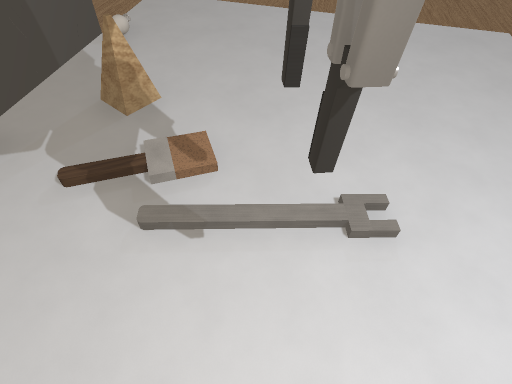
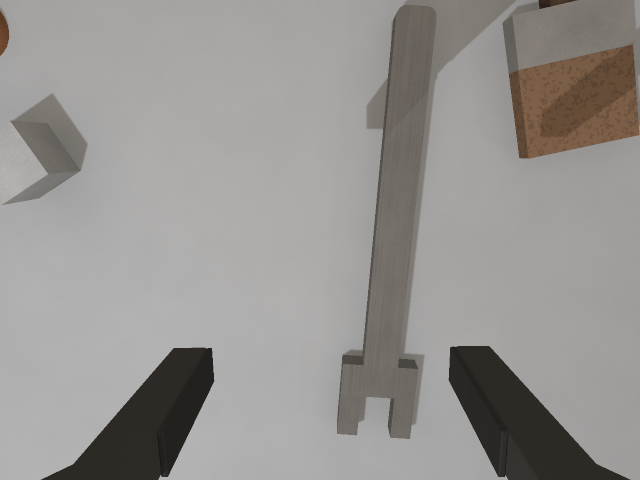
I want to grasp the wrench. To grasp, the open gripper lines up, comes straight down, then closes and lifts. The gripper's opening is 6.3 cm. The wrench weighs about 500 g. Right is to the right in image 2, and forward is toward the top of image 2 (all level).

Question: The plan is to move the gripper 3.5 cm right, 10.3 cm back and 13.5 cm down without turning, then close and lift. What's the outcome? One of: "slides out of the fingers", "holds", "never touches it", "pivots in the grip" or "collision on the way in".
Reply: pivots in the grip

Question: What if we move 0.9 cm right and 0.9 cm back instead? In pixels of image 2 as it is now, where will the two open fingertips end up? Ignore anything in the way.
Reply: (249, 396) and (482, 395)

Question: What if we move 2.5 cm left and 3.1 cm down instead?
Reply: (162, 320) and (350, 319)
